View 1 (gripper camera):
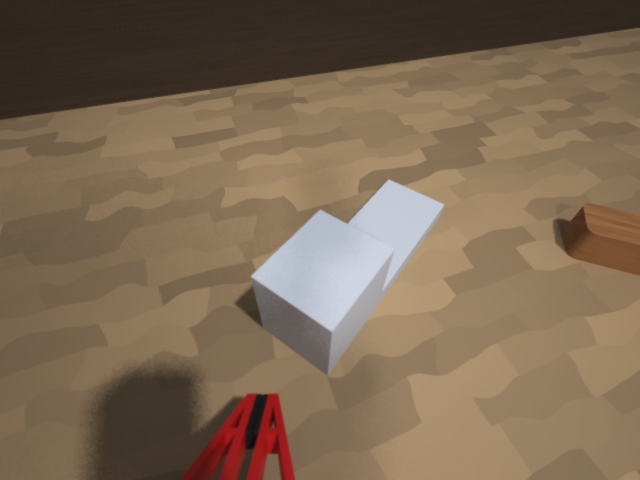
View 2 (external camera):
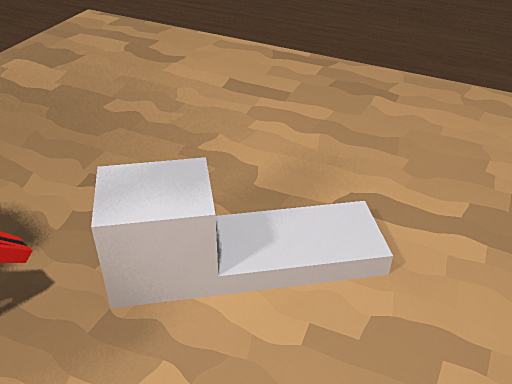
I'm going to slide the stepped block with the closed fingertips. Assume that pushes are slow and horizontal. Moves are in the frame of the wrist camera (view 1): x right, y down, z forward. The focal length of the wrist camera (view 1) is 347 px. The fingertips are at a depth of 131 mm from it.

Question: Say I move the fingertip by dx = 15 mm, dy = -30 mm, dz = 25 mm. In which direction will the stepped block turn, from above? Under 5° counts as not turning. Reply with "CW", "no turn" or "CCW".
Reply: no turn
